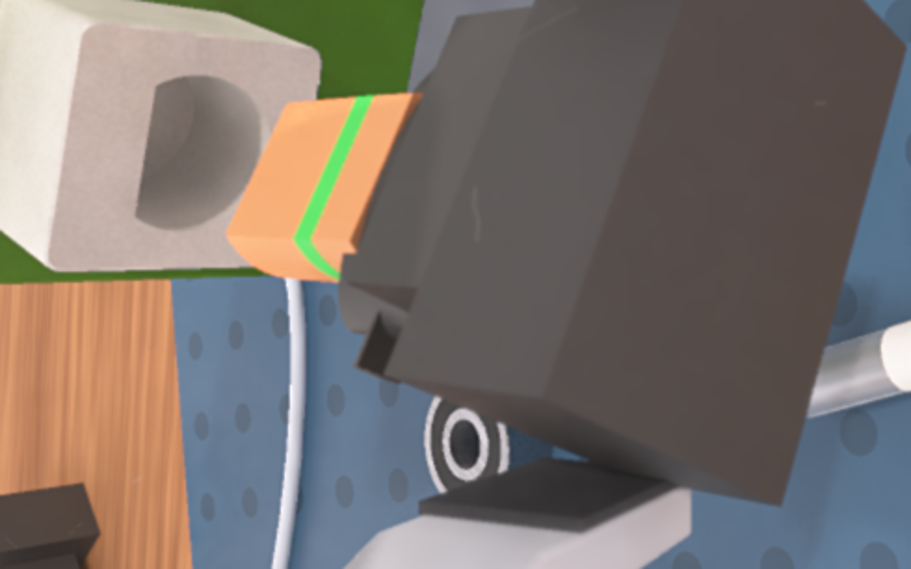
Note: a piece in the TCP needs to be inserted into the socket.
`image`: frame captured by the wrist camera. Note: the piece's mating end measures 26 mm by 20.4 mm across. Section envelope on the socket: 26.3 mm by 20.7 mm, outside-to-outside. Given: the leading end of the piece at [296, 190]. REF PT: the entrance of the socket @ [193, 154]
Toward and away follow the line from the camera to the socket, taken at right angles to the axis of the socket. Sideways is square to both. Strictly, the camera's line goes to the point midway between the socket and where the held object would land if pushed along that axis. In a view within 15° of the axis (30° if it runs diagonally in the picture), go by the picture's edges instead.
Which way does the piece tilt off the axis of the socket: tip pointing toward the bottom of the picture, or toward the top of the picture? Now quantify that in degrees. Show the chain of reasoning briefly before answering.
Tip at [296, 190]
50 mm back along its center line: [520, 190]
If it were straight, that would be at [505, 302]
The difference has a component of 103.9 px toward the top of the picture
At about 8.17 px/mm, that's 103.9 / 8.17 = 12.7 mm
Its tail end leans asin(12.7 / 50) = 15° that way, so its tip points toward the bottom of the picture
=> 15 degrees down

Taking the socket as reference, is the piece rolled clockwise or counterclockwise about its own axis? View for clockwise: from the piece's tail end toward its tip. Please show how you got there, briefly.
Across its tip, its midline runs from [262, 267] to [329, 117]
Matched to the socket, that would run from [294, 273] to [298, 107]
So it's rolled about 25° clockwise
=> clockwise

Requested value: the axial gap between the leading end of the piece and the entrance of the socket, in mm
31.3

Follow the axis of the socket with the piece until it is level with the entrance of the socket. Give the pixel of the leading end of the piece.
[196, 136]

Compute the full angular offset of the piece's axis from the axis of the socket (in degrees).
16
